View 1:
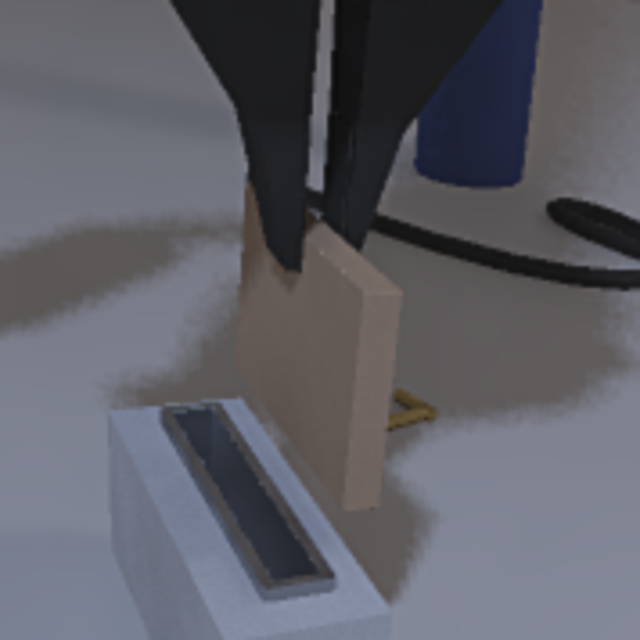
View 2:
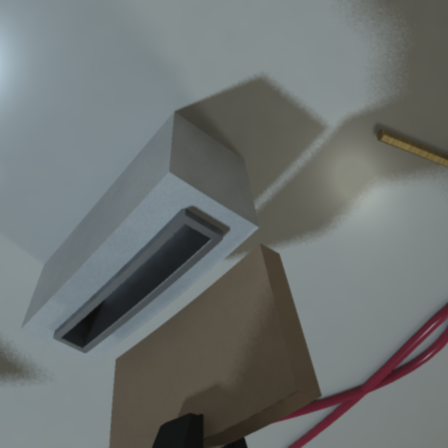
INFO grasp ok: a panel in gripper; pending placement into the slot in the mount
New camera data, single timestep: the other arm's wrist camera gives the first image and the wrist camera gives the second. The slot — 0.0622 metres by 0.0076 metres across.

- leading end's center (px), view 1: (300, 432)
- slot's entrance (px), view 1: (239, 484)
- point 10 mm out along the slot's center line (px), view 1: (240, 432)
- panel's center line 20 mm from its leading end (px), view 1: (308, 329)
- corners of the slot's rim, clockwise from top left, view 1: (172, 411), (211, 407), (320, 572), (273, 580)
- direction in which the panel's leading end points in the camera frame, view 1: [-0.14, 0.90, 0.41]
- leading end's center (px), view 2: (187, 316)
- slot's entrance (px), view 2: (125, 298)
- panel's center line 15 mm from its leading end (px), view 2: (190, 363)
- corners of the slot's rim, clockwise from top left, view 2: (61, 338), (185, 224), (211, 239), (82, 348)
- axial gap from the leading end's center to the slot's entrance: 4.2 mm
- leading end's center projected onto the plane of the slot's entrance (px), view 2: (187, 304)
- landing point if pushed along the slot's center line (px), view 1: (299, 452)
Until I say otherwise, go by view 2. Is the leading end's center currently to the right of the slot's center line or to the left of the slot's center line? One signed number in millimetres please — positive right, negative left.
16.4
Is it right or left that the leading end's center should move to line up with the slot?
left
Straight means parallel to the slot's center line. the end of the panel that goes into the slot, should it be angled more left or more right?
right
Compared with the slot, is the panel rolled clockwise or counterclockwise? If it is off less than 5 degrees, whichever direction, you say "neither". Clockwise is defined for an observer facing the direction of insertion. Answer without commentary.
neither
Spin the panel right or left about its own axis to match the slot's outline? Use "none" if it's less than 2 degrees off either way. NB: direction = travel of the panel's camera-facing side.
none
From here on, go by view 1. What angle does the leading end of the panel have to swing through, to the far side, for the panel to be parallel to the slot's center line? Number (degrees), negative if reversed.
1
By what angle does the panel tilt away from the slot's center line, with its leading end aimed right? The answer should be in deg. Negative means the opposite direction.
-2
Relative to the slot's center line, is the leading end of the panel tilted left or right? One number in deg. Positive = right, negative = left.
-2
